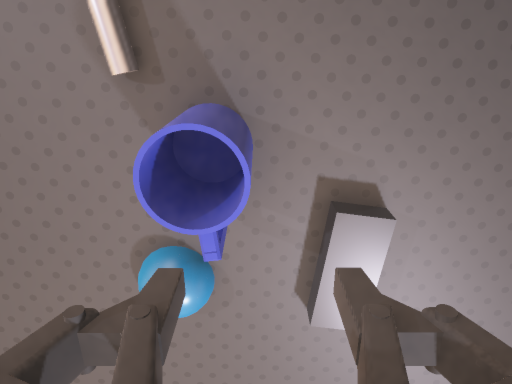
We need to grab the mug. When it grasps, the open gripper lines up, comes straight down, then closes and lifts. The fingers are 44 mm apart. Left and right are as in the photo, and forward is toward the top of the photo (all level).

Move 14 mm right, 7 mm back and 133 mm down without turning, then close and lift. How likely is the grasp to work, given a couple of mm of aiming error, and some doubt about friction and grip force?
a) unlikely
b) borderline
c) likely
b

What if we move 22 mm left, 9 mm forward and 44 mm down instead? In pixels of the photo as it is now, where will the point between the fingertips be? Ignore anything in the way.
[204, 198]

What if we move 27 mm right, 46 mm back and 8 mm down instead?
[333, 376]
